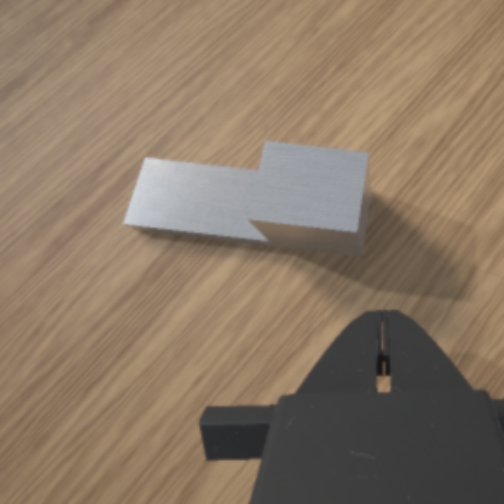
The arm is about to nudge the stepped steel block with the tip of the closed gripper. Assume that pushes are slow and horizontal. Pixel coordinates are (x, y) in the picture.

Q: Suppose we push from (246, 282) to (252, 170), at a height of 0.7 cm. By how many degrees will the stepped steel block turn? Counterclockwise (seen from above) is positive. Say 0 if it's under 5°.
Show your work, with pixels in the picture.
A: In the picture, it goes mostly up.
The center of mass is at (285, 202). Projected to the push's height, it's at (290, 209).
The push's line passes left of the center of mass.
Pushing up, left of the center of mass, turns it clockwise.
Answer: -42
